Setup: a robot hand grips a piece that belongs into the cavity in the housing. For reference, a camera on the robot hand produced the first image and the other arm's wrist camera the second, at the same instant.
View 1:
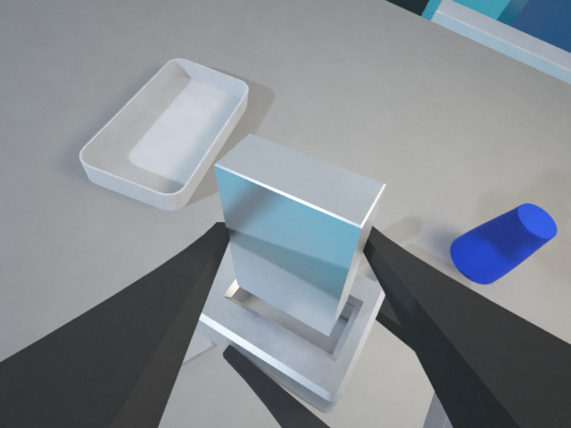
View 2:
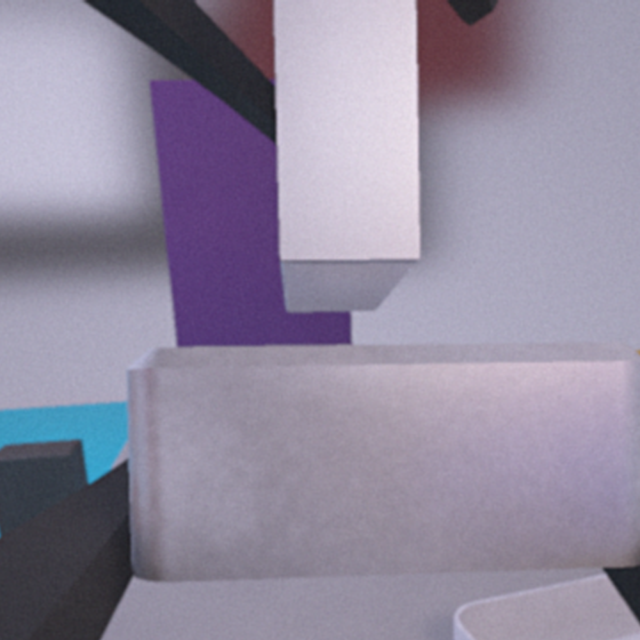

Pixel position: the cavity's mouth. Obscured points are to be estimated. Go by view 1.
(293, 299)
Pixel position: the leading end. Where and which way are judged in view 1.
(291, 293)
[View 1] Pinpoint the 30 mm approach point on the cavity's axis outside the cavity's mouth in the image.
(296, 249)
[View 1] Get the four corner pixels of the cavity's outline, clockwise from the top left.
(260, 254), (356, 303), (332, 353), (230, 294)
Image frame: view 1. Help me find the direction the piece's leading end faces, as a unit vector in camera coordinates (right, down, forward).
[-0.01, 0.66, 0.75]
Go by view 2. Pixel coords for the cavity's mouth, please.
(361, 363)
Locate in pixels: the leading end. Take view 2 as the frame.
(339, 292)
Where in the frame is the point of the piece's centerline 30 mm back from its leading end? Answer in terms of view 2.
(333, 38)
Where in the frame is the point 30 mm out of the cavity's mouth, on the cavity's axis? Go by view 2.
(357, 113)
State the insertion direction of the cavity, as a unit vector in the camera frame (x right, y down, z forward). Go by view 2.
[0.02, 1.00, 0.04]
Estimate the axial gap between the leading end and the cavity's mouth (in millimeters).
8.6 mm
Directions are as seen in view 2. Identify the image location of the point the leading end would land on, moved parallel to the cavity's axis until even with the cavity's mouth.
(340, 363)
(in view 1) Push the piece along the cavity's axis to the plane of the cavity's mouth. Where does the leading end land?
(290, 305)
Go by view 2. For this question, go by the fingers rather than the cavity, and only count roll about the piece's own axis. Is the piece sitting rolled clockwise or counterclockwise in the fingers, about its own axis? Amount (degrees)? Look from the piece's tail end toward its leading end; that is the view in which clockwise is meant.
clockwise, 30 deg
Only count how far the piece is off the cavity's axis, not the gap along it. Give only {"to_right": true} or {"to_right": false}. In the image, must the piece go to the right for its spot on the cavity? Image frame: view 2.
{"to_right": true}
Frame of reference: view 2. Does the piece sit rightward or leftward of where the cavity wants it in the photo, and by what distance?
Leftward, 2.5 mm
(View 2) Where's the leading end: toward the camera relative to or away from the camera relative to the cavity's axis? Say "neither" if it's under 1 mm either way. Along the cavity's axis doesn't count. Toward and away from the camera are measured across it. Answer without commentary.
neither
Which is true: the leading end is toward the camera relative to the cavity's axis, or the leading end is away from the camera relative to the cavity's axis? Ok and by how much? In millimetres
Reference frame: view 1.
toward, 2.5 mm
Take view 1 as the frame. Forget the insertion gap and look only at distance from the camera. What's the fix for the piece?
Move it away from the camera.
